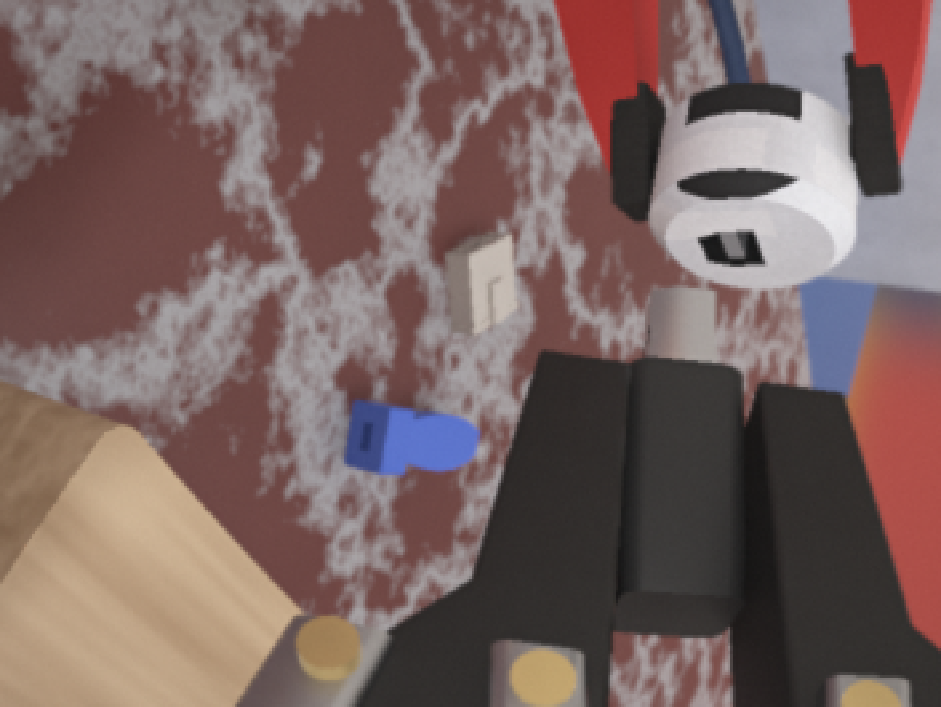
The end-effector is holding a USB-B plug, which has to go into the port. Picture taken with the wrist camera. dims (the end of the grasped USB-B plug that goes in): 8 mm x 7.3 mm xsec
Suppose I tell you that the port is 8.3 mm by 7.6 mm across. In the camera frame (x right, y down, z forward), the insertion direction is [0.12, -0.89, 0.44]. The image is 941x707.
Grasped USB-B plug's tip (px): (678, 306)
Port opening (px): (731, 249)
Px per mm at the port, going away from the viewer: 4.1
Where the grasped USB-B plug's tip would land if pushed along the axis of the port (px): (689, 228)
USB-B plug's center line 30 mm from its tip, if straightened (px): (645, 553)
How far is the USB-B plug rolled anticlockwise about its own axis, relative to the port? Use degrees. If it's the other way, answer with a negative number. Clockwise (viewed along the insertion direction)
-24
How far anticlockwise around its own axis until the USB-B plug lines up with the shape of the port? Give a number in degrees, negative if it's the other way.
+24
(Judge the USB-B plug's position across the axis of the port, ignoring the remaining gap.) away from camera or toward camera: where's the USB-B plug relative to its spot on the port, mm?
toward camera, 3.9 mm
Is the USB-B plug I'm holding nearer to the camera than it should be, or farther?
It's nearer than it should be.
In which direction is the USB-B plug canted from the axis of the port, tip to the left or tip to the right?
Left
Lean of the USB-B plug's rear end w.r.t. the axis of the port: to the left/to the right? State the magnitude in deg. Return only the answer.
Right, 6°
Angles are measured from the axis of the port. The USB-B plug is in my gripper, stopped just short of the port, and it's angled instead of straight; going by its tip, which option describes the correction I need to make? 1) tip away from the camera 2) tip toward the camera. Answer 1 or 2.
2
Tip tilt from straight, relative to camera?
9° away from the camera.
